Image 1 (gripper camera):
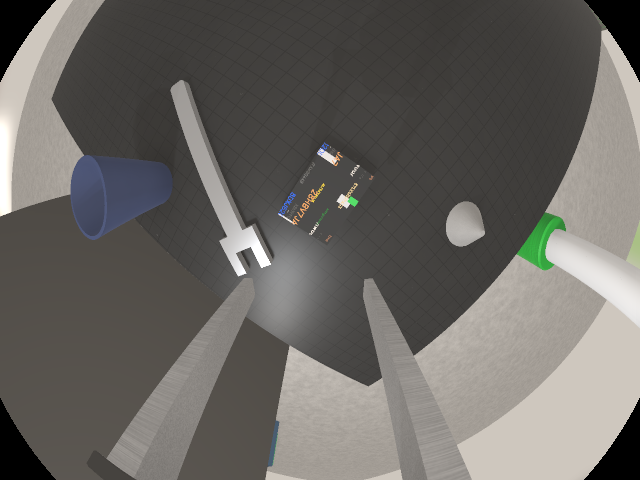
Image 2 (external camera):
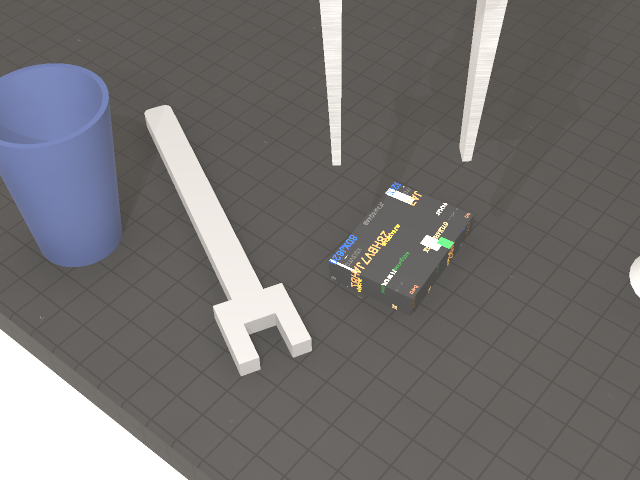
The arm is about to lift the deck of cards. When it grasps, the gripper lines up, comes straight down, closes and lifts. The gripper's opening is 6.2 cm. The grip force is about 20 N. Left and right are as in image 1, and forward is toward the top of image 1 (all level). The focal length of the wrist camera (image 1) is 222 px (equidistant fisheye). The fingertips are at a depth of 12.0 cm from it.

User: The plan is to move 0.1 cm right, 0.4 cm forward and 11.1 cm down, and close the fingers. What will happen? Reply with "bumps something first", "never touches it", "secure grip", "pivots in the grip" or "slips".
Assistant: slips

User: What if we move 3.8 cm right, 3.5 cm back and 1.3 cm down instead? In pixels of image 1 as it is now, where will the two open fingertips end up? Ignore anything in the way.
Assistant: (320, 323) and (407, 319)

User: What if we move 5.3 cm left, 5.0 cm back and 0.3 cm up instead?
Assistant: (197, 341) and (276, 352)
